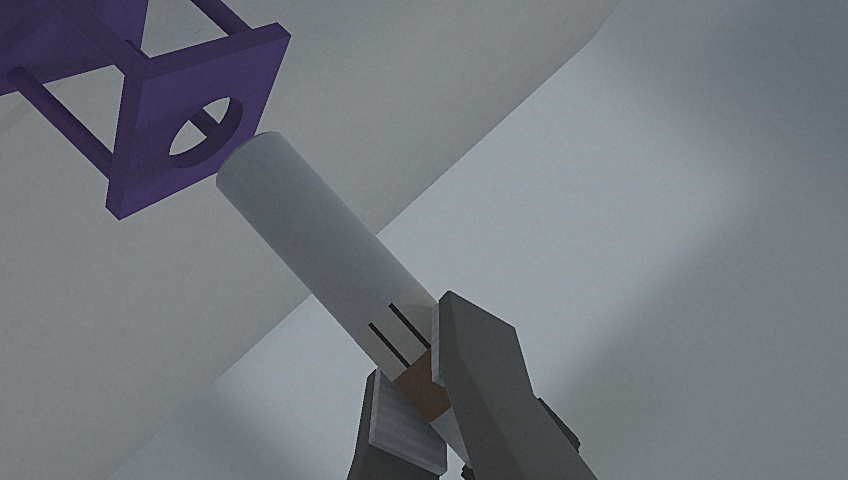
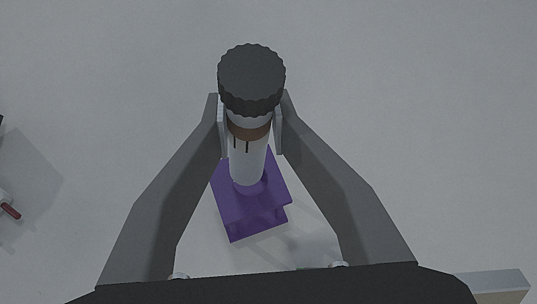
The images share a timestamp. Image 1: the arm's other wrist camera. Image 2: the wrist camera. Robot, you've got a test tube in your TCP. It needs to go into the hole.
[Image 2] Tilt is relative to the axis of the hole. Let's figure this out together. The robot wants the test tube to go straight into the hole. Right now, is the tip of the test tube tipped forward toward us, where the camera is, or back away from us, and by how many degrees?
Back away from us, 2 degrees.
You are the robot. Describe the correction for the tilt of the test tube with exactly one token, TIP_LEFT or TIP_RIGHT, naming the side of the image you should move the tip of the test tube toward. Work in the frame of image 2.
TIP_RIGHT
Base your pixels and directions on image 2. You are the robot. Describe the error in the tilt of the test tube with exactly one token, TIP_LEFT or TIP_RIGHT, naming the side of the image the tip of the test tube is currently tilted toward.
TIP_LEFT
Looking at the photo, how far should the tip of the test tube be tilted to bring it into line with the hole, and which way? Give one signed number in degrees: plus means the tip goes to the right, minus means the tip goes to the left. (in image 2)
3°
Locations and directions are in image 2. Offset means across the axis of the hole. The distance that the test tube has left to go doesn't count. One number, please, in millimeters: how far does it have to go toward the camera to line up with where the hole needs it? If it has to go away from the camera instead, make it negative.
+1 mm
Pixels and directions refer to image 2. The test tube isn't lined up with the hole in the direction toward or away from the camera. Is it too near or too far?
Too far
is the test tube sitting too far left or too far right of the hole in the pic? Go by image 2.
too far left
